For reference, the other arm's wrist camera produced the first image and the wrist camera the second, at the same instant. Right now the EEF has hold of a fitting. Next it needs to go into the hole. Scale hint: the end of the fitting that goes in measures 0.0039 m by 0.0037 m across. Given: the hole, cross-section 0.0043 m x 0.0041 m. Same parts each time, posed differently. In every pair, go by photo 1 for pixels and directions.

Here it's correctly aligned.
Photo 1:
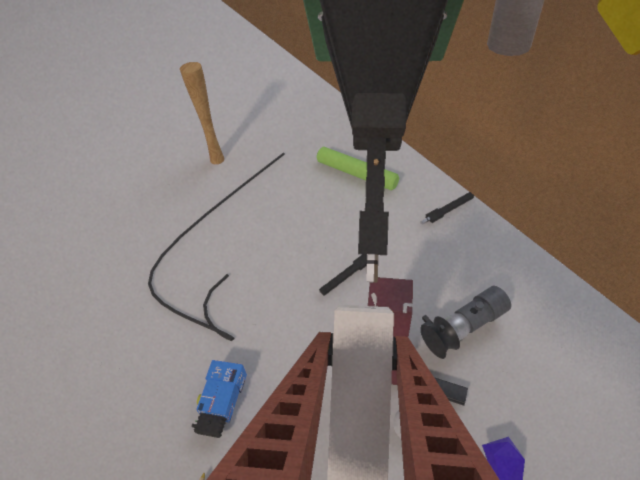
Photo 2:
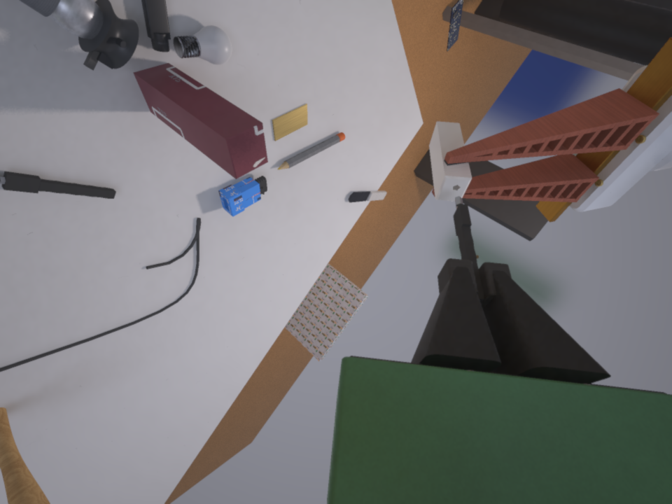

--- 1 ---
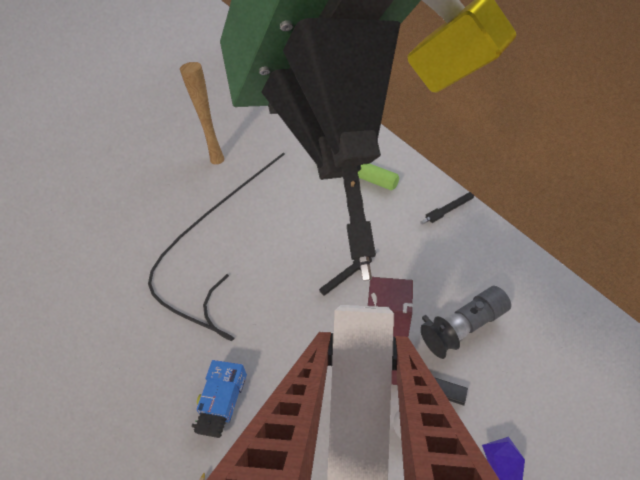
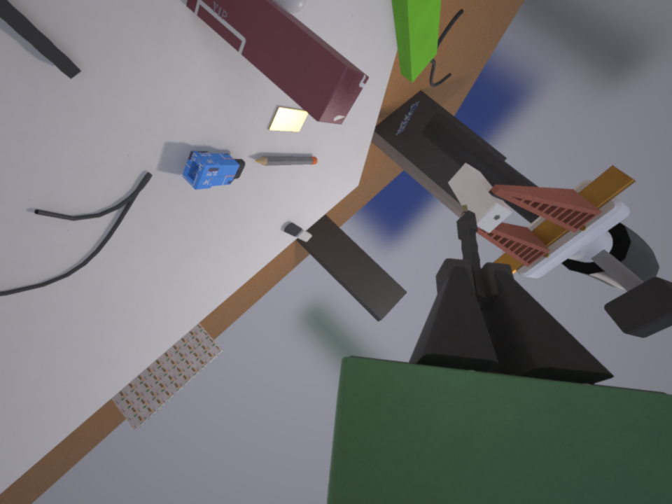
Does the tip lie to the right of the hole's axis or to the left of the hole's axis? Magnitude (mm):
Left, 1.5 mm

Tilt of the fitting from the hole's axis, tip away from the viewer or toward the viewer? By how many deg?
Toward, 8.1 degrees

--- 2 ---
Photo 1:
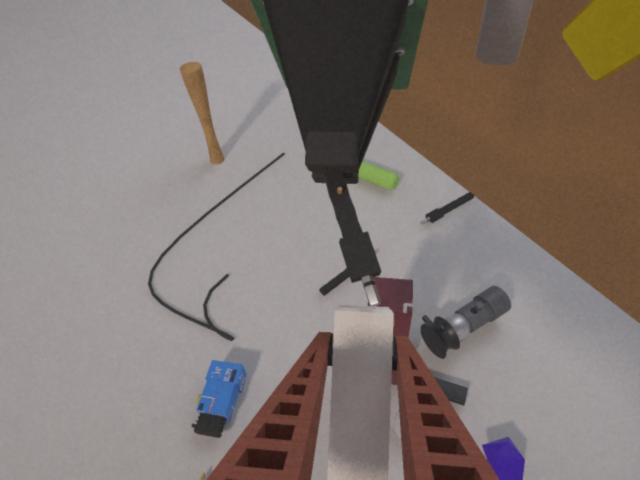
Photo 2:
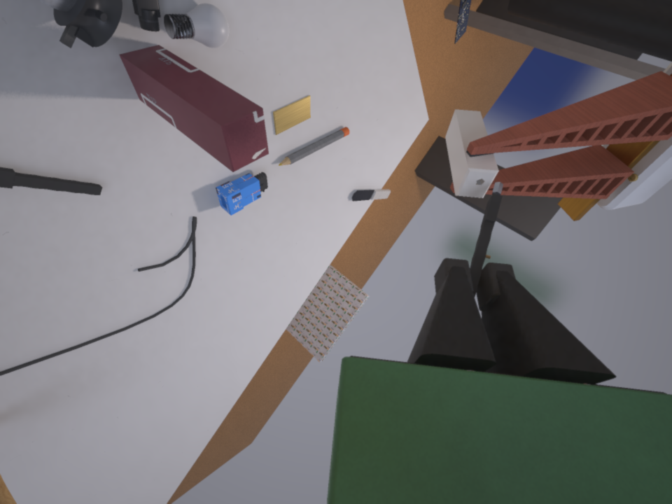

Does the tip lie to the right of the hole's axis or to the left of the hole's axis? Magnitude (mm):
Right, 1.6 mm

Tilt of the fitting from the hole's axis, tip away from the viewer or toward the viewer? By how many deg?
Toward, 15.4 degrees

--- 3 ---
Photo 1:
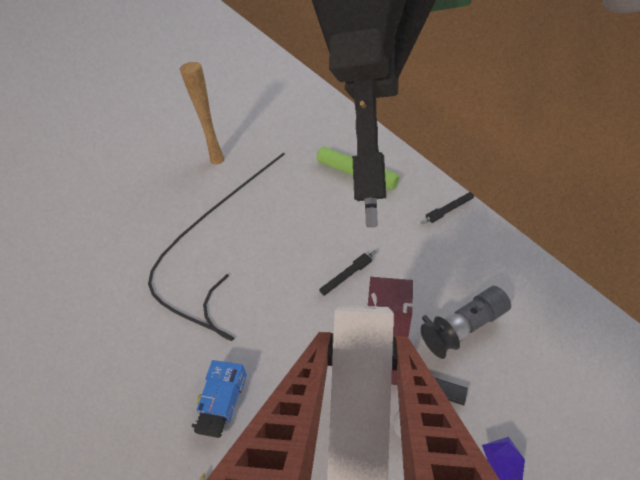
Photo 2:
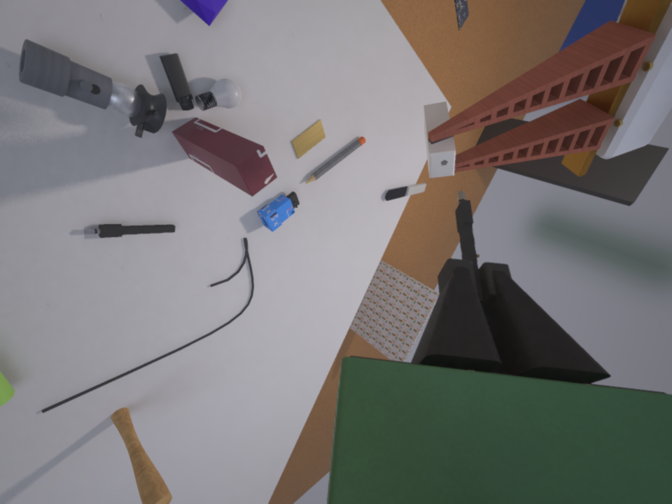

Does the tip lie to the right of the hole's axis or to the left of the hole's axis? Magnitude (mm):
Left, 0.5 mm

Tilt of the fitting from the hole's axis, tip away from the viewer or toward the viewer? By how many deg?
Toward, 1.3 degrees

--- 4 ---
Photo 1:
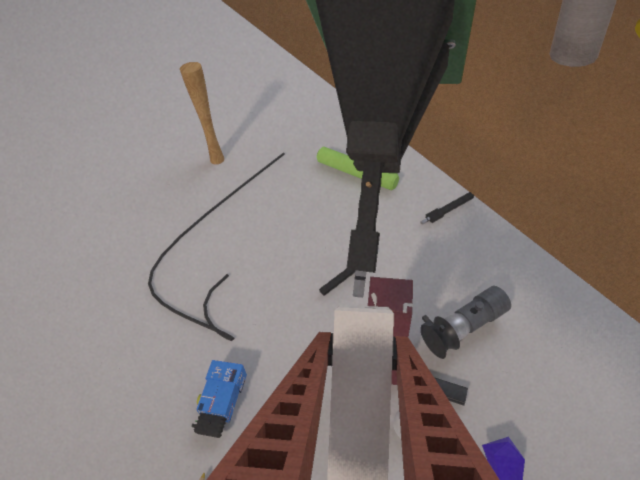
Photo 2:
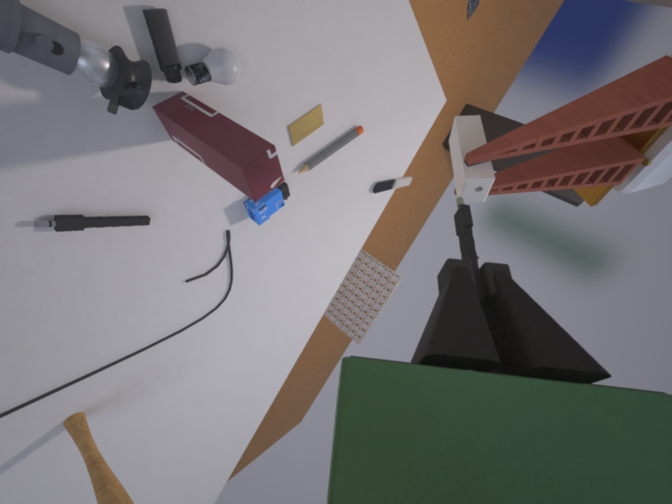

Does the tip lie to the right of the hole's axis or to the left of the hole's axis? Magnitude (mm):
Left, 4.4 mm

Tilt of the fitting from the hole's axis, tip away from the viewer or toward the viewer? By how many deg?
Toward, 0.9 degrees
